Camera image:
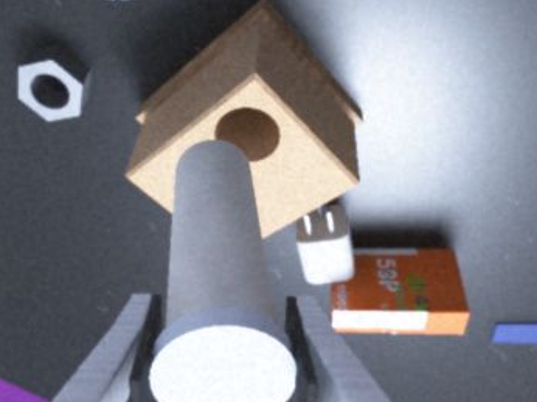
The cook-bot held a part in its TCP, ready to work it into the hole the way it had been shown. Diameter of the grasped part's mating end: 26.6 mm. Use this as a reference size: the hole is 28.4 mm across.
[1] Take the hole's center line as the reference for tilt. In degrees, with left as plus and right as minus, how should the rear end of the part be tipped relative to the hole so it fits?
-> +6.8°
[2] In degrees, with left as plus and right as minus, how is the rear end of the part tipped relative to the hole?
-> -6.8°
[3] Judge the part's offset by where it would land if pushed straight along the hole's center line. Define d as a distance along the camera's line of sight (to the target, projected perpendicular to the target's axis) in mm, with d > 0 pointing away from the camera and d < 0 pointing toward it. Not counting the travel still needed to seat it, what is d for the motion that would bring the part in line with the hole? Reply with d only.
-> 15.2
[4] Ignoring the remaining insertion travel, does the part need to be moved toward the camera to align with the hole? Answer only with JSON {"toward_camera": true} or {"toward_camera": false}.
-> {"toward_camera": false}
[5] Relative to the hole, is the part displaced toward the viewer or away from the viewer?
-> Toward the viewer
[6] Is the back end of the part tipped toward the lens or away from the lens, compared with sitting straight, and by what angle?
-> Toward the lens, 11.5°
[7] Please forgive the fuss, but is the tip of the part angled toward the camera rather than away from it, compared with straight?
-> No
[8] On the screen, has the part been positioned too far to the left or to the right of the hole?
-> It has been positioned too far to the left.
